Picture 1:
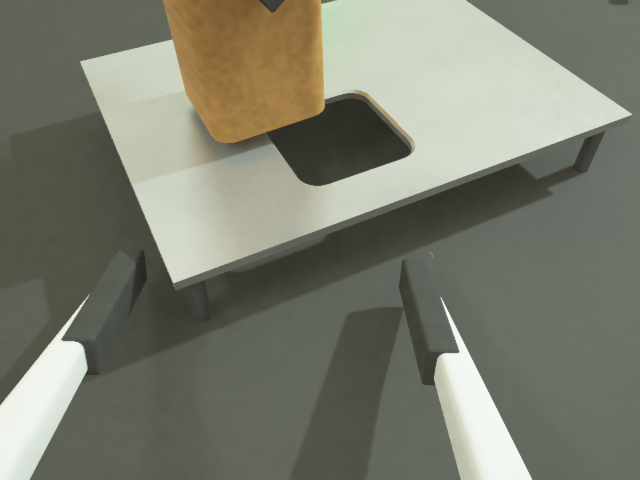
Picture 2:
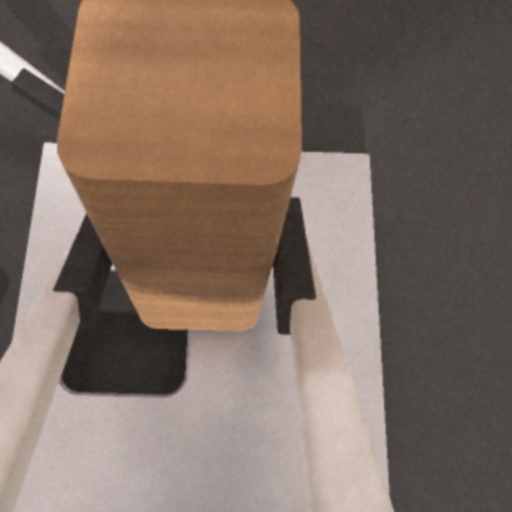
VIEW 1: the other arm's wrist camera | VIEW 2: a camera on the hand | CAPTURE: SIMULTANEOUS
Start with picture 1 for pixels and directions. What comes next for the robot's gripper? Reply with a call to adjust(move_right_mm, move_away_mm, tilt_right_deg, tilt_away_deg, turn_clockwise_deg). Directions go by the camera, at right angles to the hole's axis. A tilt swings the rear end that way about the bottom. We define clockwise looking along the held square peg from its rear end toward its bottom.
adjust(24.8, -13.1, 2, 1, 0)

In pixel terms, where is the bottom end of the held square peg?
(253, 97)

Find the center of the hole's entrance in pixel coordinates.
(335, 133)

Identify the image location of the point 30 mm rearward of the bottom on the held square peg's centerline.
(240, 3)

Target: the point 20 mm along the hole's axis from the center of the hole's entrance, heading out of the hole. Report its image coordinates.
(337, 75)

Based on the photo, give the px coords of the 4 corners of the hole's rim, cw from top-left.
(255, 117), (358, 87), (420, 150), (307, 189)

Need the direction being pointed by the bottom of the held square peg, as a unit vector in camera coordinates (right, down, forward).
[0.04, 0.66, 0.75]

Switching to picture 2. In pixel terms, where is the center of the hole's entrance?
(126, 329)

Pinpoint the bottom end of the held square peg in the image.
(201, 270)

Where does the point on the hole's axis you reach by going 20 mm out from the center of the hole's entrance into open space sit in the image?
(116, 316)

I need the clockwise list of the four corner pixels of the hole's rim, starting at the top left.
(72, 267), (191, 271), (184, 395), (56, 391)

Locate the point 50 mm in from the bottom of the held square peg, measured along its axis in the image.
(196, 209)

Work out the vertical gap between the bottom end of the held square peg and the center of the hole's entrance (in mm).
5 mm

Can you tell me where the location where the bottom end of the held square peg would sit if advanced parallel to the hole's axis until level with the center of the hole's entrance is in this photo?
(202, 274)

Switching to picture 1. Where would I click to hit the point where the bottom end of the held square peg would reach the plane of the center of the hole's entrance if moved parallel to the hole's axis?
(254, 110)
